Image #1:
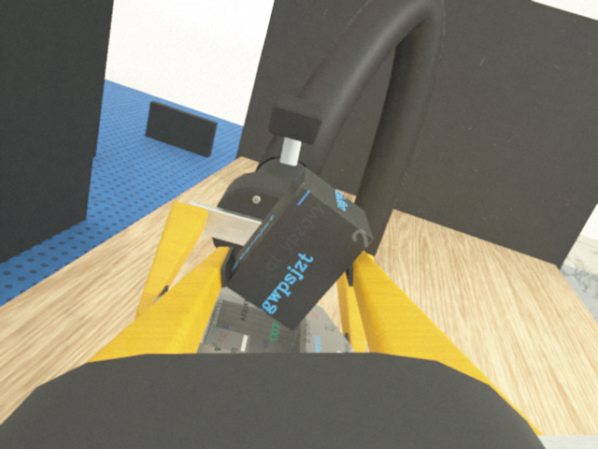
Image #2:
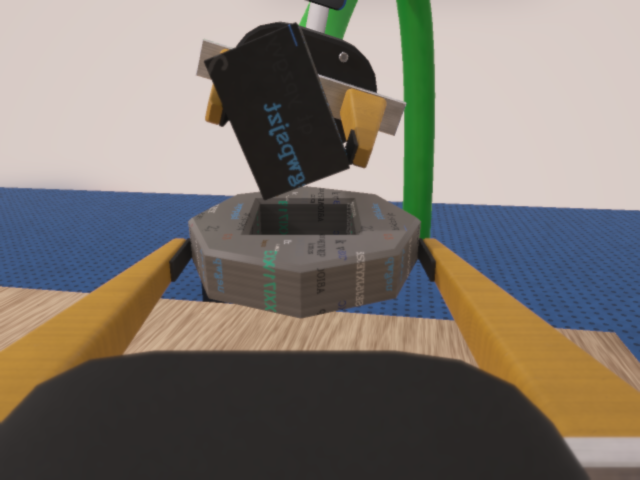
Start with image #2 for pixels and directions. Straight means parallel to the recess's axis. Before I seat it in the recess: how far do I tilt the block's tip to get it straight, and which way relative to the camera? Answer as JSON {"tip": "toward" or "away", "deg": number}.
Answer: {"tip": "away", "deg": 3}

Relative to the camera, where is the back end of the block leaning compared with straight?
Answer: Away from the camera

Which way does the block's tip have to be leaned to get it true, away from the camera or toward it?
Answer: Away

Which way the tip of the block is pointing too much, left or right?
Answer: It points too much to the right.

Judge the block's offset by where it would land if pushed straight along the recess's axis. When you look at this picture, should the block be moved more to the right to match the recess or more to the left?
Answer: left

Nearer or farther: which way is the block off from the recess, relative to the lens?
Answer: Nearer

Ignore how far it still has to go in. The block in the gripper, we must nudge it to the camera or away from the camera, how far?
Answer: Away from the camera, 2.1 mm.

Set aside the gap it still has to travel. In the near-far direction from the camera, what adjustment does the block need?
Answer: Move it farther from the camera.
